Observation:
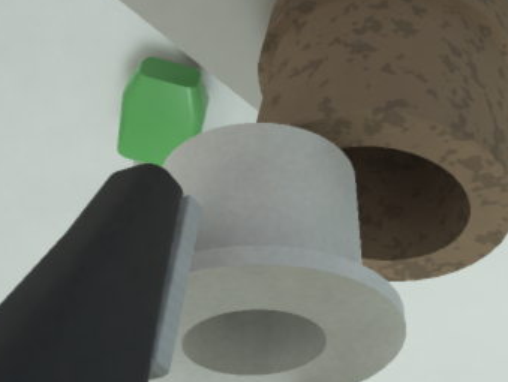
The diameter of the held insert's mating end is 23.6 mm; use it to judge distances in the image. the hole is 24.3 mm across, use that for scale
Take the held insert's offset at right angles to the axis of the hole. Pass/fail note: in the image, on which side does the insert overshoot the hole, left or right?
Left
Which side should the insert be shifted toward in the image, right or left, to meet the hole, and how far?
Right, 15.1 mm
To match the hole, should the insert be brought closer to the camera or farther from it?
Farther
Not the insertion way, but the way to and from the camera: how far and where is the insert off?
5.2 mm too close to the camera
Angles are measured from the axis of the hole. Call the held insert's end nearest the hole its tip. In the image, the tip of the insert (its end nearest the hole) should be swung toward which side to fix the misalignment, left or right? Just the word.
right
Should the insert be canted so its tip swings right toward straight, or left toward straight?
Right
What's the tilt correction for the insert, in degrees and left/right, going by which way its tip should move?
10° right
